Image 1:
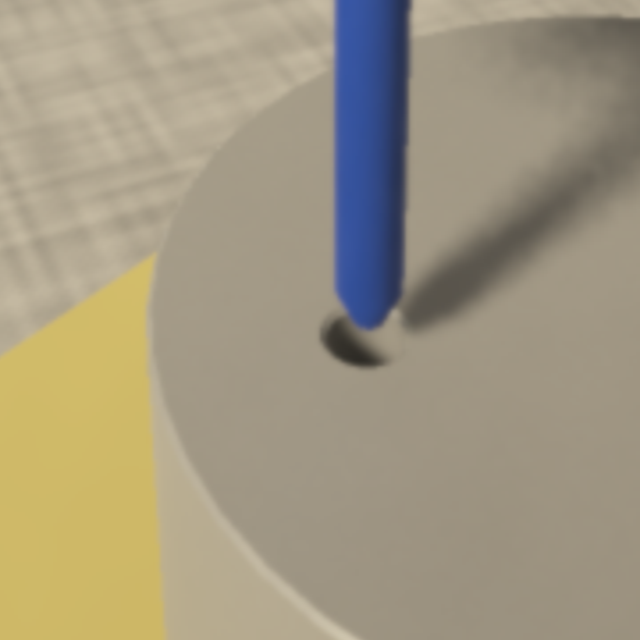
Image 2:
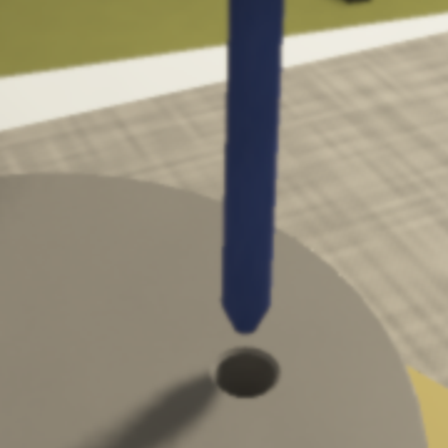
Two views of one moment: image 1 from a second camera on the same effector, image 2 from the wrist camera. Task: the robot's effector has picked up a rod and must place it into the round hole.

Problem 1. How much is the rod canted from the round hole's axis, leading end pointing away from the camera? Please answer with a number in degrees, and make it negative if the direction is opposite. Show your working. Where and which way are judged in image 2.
If it were straight, the rod would be seen about 48° from end-on
It's seen about 51° from end-on
Its top leans 51 - 48 = 3° further from the camera, so its leading end points nearer to the camera
Answer: -3
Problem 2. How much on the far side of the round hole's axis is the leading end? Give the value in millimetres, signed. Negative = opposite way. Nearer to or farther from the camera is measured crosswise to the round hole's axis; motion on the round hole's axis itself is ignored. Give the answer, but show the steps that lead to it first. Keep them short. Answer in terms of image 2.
Image 2: leading end at (245, 326), round hole at (245, 371)
Image 1: leading end at (369, 317), round hole at (366, 333)
Let g be the gap along the axis, d the offset away from image 2's camera, and s the offset to the right in image 2
s ≈ -0.1 mm
In image 2 it looks 4.1 mm out along the axis: 0.72 g + 0.7 d = 4.1
In image 1 it looks 1.1 mm out along the axis: 0.73 g - 0.68 d = 1.1
Solving: g = 3.6 mm, d = 2.2 mm
Answer: 2.2
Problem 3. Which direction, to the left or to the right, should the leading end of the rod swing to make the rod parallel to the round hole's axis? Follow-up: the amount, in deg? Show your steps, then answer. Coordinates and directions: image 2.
Leading end at (245, 326)
30 mm back along its center line: (255, 40)
If it were straight, that would be at (251, 47)
The difference has a component of 3.2 px to the right
At about 11.89 px/mm, that's 3.2 / 11.89 = 0.3 mm
Its top leans asin(0.3 / 30) = 1° that way, so its leading end points to the left
Answer: Right, 1°
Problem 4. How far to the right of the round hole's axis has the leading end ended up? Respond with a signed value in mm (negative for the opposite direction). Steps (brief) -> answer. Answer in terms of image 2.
Leading end at (245, 326), round hole at (245, 371)
Gap along the axis ≈ 3.5 mm
Pushed straight in, it lands at (244, 354)
Its miss has a component of 1.4 px to the left
Scale that way ≈ 10.43 px/mm
Offset = 1.4 / 10.43 = 0.1 mm
Answer: -0.1
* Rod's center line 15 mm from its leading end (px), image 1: (370, 146)
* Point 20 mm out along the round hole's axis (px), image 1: (371, 101)
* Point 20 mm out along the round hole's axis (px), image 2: (249, 197)
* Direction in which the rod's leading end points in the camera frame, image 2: [-0.03, 0.92, 0.38]
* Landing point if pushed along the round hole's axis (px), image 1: (368, 356)
